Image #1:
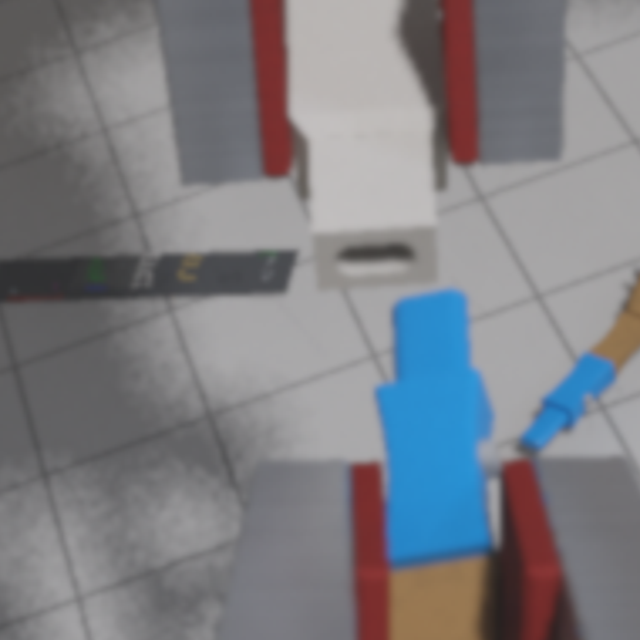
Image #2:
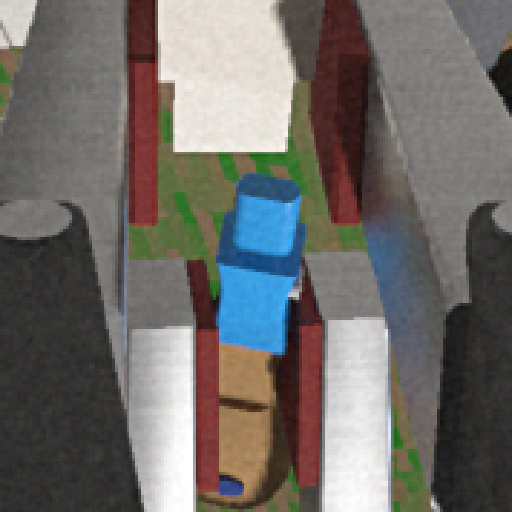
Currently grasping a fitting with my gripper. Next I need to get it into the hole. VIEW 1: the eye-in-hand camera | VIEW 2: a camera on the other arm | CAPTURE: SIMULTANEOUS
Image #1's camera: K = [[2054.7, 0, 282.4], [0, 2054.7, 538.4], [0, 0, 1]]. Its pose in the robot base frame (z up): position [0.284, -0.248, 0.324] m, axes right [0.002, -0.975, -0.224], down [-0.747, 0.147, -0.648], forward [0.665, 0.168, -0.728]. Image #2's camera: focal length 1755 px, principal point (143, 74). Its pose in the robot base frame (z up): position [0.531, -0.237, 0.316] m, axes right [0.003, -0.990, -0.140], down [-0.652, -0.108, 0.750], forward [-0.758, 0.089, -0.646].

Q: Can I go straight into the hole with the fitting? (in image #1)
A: No. Twist the fitting 12° clockwise, as seen from its back end. Shift the fitting 4.0 mm left and 2.2 mm away from the camera. Then guide it straight in.
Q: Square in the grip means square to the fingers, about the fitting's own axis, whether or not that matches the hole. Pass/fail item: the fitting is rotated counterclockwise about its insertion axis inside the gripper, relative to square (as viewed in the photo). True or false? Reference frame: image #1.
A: True
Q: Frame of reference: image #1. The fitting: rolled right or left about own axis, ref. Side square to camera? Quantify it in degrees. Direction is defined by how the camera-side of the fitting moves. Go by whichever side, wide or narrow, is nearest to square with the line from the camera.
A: Left, 11°
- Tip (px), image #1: (429, 303)
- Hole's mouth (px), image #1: (375, 258)
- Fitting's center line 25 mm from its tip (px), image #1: (442, 567)
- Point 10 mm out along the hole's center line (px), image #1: (380, 350)
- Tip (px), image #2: (269, 188)
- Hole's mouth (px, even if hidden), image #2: (228, 120)
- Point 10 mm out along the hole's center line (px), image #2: (224, 182)
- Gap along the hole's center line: 7.6 mm
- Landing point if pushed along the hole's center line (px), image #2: (274, 141)
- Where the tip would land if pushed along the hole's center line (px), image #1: (424, 235)
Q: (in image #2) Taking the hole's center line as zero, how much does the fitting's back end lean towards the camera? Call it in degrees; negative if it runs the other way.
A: -1
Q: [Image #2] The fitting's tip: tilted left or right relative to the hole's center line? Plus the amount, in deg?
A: Right, 1°
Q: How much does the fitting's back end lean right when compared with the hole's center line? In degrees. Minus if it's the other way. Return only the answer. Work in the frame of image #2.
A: -1
